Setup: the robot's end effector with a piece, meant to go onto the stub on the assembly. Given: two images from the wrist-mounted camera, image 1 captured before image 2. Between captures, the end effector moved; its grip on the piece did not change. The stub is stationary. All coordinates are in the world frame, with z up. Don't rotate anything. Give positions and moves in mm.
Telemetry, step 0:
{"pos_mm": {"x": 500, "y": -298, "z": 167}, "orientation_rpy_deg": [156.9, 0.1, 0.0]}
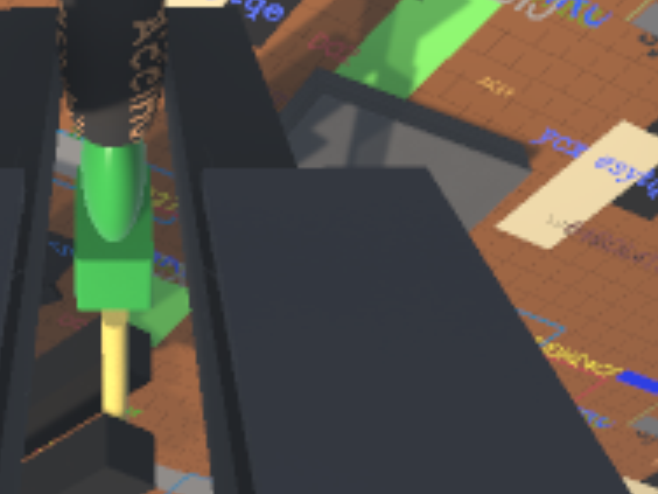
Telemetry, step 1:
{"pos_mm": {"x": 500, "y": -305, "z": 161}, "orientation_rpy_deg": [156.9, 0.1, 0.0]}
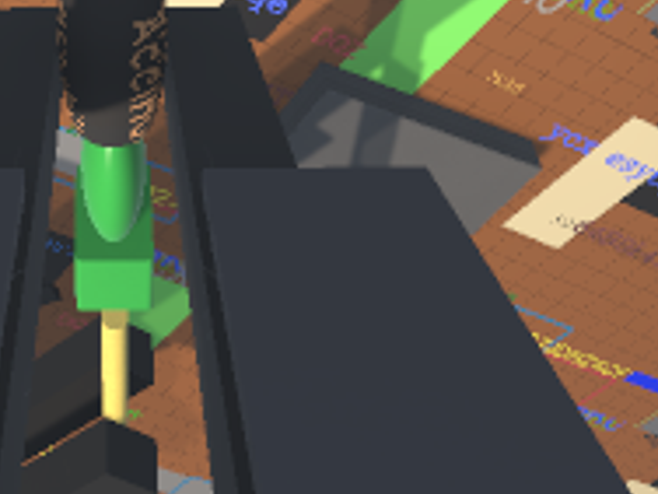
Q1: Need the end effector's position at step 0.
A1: {"x": 500, "y": -298, "z": 167}
